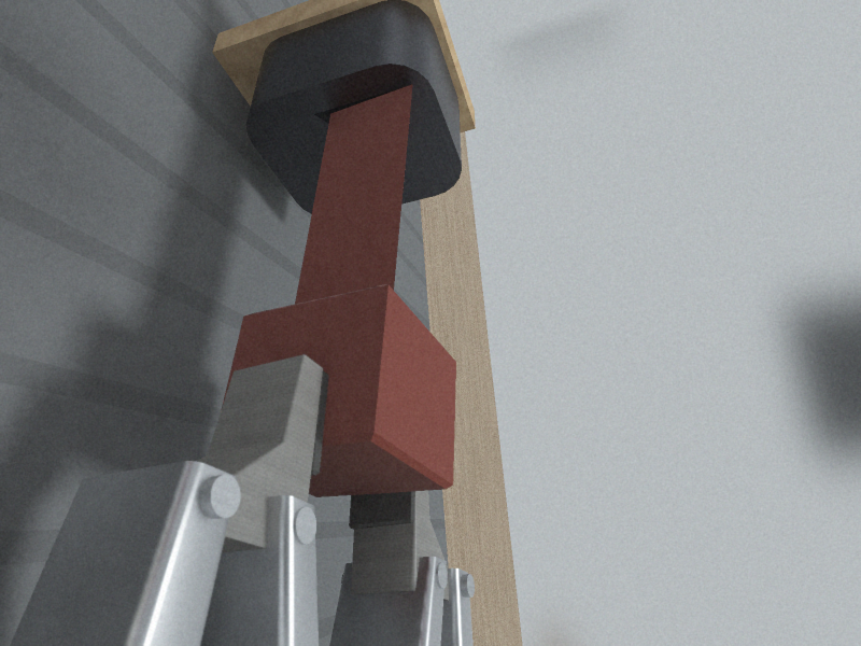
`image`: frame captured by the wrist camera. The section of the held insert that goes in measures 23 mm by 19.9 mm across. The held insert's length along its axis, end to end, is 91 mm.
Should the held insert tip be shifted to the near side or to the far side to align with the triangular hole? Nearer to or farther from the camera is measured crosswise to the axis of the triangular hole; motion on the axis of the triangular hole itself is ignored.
far side
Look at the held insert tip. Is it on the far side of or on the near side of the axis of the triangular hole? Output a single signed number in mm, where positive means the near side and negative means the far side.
+2.1
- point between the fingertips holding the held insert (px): [343, 415]
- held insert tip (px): [383, 119]
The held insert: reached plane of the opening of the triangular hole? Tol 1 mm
yes
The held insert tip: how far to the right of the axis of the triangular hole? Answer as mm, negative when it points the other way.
+3.5
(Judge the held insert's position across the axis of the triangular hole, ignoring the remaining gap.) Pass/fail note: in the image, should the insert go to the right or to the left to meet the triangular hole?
To the left
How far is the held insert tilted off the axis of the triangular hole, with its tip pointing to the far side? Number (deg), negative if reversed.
-2.5
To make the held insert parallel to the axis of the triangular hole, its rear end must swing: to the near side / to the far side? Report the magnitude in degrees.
near side, 2.5 degrees
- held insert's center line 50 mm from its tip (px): [363, 282]
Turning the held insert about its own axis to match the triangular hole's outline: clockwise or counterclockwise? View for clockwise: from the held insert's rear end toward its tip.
clockwise
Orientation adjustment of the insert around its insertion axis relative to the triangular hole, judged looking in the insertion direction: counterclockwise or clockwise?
clockwise
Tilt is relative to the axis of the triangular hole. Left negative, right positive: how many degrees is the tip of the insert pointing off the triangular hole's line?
2.4°
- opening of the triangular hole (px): [369, 123]
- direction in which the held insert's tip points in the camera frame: [0.05, -0.87, 0.49]
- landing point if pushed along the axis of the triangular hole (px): [383, 117]
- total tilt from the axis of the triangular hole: 3.4 degrees
